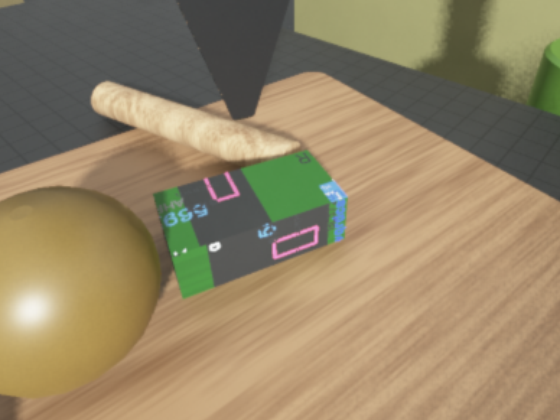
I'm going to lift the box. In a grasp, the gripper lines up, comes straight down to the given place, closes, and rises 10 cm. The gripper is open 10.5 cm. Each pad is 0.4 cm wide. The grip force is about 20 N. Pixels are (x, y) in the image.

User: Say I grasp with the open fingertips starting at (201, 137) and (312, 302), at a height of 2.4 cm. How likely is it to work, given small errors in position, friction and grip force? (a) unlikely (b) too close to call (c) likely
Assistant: b
